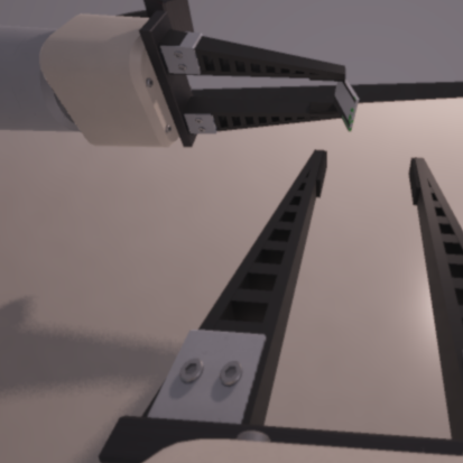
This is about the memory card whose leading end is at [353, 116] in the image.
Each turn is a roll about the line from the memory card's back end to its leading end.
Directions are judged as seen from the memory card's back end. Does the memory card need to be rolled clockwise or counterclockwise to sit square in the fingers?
clockwise
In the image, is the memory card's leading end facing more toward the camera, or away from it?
toward
